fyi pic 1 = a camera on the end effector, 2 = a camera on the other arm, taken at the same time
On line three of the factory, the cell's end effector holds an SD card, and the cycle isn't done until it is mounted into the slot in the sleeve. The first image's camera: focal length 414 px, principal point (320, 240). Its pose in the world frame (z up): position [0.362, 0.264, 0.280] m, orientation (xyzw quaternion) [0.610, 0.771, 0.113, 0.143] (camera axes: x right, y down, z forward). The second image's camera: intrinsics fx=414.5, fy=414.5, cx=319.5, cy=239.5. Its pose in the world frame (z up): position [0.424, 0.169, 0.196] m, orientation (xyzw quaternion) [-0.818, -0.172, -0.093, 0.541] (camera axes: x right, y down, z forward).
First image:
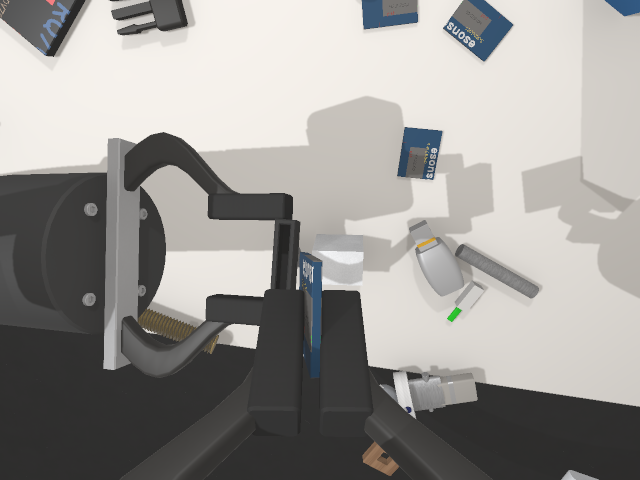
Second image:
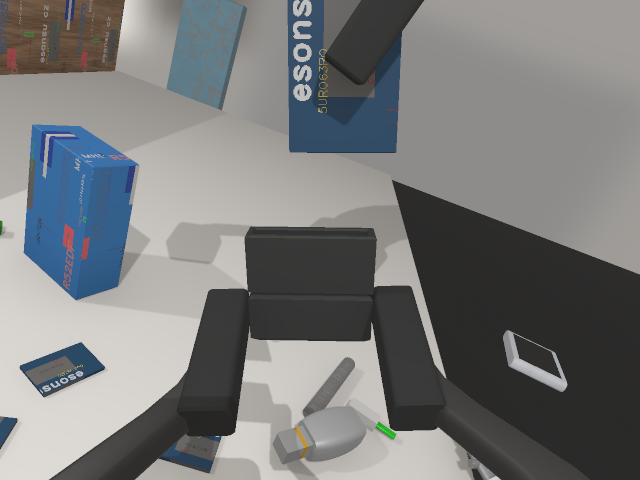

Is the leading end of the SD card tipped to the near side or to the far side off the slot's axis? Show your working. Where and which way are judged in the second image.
If it were straight, the SD card would be seen about 81° from end-on
It's seen about 88° from end-on
Its back end leans 88 - 81 = 7° to the far side, so its leading end points to the near side
=> Near side
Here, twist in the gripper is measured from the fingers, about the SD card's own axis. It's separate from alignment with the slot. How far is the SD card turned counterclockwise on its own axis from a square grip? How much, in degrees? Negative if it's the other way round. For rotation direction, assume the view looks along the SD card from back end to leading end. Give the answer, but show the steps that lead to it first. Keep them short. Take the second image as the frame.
Across its leading end, its midline runs from (289, 152) to (395, 153)
Square in the fingers, that would run from (289, 152) to (395, 153)
So it's rolled about 0°
=> 0
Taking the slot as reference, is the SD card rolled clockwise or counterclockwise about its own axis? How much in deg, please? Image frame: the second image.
Counterclockwise, 3°
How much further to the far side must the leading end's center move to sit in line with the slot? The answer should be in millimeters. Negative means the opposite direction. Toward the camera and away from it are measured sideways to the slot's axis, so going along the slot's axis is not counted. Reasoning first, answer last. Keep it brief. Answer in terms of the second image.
Leading end at (342, 152), slot at (311, 231)
Gap along the axis ≈ 16.2 mm
Pushed straight in, it lands at (340, 220)
Its miss has a component of 11.0 px to the far side
Scale that way ≈ 1.43 px/mm
Offset = 11.0 / 1.43 = 7.7 mm
=> -7.7
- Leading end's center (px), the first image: (302, 295)
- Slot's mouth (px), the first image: (282, 264)
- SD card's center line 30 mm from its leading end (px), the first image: (315, 317)
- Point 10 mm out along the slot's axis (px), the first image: (279, 266)
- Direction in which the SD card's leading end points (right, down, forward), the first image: [-0.13, -0.03, 0.99]
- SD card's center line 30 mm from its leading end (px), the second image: (345, 6)
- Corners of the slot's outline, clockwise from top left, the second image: (255, 228), (366, 229), (368, 234), (253, 233)
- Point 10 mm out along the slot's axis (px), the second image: (311, 187)
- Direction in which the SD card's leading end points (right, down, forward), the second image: [-0.01, 0.97, 0.23]
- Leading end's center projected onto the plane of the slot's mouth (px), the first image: (305, 287)
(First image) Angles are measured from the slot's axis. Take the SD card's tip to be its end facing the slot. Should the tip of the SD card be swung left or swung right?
It should be swung right.
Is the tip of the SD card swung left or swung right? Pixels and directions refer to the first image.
It's swung left.
